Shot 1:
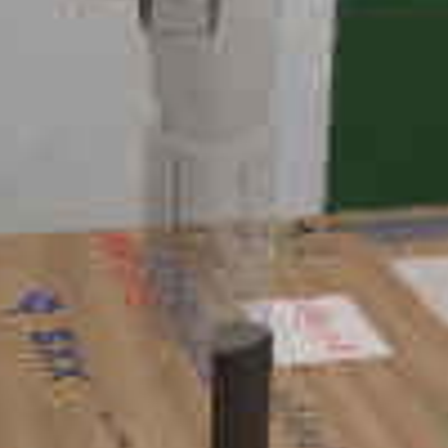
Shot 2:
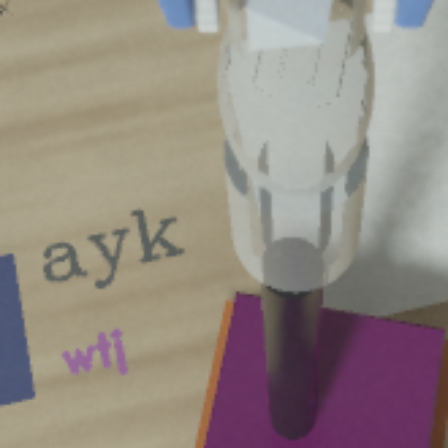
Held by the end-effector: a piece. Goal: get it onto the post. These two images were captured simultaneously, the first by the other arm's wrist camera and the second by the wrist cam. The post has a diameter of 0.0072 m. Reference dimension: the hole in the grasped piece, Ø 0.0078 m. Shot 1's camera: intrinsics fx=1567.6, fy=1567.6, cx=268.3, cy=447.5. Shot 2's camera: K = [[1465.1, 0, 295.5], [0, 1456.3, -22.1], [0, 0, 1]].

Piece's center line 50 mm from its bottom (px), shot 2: (296, 23)

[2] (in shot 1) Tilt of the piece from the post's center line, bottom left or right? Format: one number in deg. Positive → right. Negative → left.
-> 0
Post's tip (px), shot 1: (242, 333)
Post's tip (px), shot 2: (292, 267)
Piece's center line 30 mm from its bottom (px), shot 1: (212, 70)
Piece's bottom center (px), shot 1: (207, 327)
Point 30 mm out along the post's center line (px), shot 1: (250, 76)

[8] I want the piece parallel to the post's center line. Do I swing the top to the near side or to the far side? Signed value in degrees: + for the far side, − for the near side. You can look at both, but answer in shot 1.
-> 0
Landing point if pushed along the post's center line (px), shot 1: (207, 331)
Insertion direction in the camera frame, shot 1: [-0.04, 0.88, 0.48]

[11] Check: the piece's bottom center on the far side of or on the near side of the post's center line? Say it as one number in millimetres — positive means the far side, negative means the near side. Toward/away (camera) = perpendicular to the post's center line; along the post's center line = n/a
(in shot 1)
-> 0.4
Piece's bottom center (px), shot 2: (296, 231)
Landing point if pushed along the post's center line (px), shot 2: (296, 232)
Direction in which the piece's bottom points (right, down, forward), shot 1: [-0.04, 0.88, 0.48]
